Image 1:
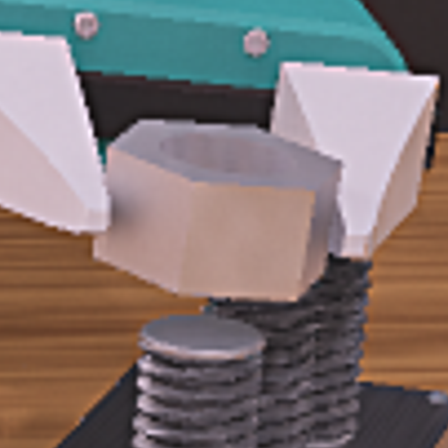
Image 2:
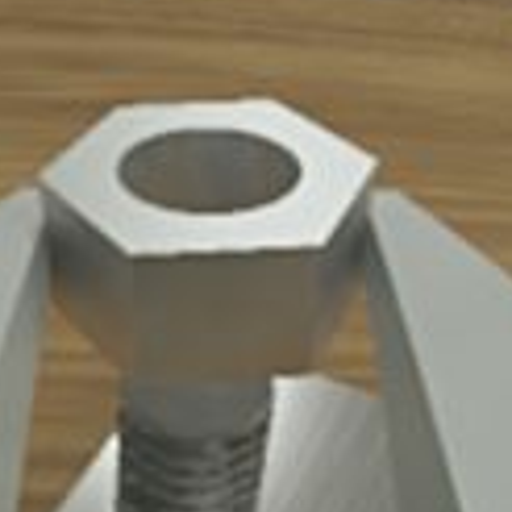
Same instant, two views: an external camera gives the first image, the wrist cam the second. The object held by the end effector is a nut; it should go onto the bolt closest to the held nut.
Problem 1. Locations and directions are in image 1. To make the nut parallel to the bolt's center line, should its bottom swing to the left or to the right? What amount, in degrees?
4.7° right
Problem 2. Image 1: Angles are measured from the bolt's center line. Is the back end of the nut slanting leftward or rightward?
It slants rightward.
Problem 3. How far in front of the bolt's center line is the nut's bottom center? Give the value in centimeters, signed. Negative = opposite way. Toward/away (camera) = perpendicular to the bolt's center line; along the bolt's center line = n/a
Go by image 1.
0.3
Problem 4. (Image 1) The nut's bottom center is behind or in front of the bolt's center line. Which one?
in front
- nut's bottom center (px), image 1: [209, 264]
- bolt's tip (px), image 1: [202, 332]
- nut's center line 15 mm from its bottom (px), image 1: [222, 183]
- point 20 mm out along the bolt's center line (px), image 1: [211, 225]
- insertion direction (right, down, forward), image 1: [-0.04, 0.87, 0.49]
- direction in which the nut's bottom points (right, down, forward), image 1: [-0.13, 0.86, 0.49]
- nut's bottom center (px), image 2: [208, 296]
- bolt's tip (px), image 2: [198, 380]
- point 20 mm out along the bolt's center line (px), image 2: [210, 268]
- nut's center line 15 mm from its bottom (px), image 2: [209, 203]
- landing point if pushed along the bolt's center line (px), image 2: [200, 369]
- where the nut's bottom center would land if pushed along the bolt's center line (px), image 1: [203, 336]
